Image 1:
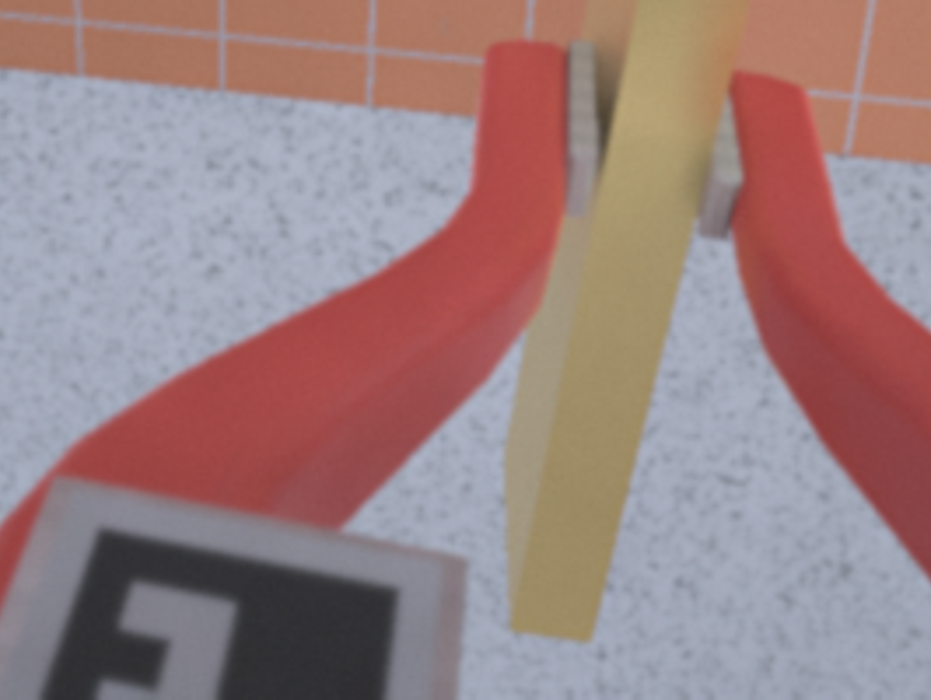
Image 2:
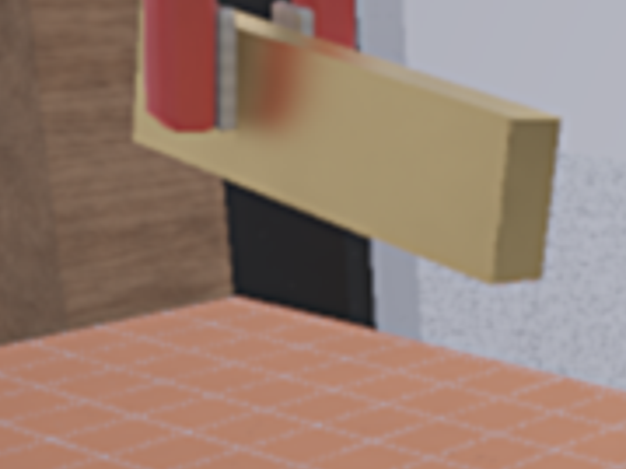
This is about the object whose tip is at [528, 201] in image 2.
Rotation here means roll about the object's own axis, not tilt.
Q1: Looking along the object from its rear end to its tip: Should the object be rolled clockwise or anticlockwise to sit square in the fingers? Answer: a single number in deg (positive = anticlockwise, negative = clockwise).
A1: -4
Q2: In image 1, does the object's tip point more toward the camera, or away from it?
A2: away
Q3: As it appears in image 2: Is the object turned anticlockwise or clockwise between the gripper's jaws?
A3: clockwise
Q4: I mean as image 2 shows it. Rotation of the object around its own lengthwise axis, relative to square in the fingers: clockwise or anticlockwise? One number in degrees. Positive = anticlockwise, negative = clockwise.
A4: -4
